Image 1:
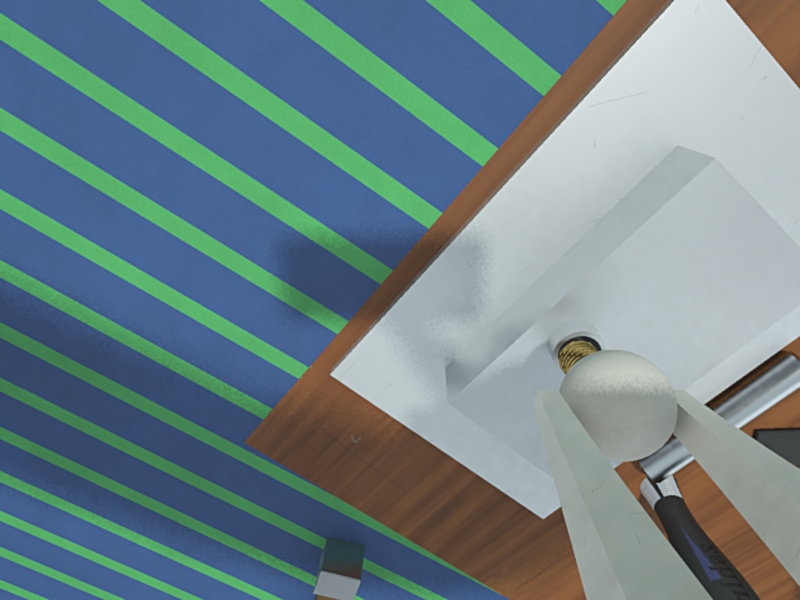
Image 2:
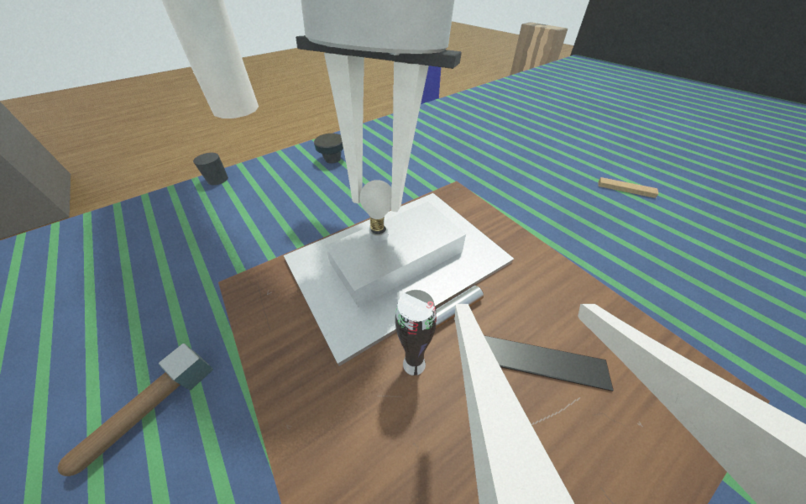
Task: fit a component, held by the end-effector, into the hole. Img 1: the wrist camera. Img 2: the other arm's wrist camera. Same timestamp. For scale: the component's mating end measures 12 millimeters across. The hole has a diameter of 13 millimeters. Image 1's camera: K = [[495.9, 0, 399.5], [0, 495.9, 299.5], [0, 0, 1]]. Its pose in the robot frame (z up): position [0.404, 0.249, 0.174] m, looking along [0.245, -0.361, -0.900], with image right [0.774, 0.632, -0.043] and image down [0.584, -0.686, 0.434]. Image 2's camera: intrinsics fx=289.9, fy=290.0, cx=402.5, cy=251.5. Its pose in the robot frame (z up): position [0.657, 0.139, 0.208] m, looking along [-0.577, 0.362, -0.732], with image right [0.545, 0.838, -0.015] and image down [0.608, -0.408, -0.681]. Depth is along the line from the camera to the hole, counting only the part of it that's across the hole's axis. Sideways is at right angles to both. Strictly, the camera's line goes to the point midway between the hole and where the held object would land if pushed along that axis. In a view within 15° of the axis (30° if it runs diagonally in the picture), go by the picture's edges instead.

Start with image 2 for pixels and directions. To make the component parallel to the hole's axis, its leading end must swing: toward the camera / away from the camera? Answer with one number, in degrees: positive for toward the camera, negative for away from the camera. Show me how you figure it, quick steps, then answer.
Leading end at [377, 227]
30 mm back along its center line: [377, 195]
If it were straight, that would be at [373, 197]
The difference has a component of 2.5 px away from the camera
At about 0.78 px/mm, that's 2.5 / 0.78 = 3.2 mm
Its rear end leans asin(3.2 / 30) = 6° that way, so its leading end points toward the camera
Final answer: -6

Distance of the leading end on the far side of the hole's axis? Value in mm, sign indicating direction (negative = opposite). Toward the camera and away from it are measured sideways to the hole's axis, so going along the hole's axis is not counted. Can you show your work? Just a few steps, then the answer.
Image 2: leading end at [377, 227], hole at [378, 229]
Image 1: leading end at [577, 357], hole at [579, 354]
Let g be the gap along the axis, d the offset away from image 2's camera, and s the offset to the right in image 2
s ≈ -1.1 mm
In image 2 it looks 1.7 mm out along the axis: 0.74 g + 0.67 d = 1.7
In image 1 it looks 0.7 mm out along the axis: 0.58 g - 0.81 d + 0.09 s = 0.7
Solving: g = 1.9 mm, d = 0.4 mm
Final answer: 0.4

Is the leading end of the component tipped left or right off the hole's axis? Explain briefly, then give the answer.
Leading end at [377, 227]
30 mm back along its center line: [377, 195]
If it were straight, that would be at [373, 197]
The difference has a component of 3.8 px right
At about 1.31 px/mm, that's 3.8 / 1.31 = 2.9 mm
Its rear end leans asin(2.9 / 30) = 6° that way, so its leading end points left
Final answer: left

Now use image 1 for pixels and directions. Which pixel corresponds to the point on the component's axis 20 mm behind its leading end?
[603, 389]

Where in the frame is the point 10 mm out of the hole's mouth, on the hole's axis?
[589, 373]

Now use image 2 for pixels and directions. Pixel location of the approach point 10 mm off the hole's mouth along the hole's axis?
[377, 220]

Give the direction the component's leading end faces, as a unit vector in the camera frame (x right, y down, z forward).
[-0.07, 0.76, 0.64]

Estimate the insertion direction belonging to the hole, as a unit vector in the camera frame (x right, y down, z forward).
[0.01, 0.68, 0.73]

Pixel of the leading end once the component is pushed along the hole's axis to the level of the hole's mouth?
[377, 228]

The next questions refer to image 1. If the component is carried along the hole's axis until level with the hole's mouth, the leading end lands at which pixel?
[575, 354]
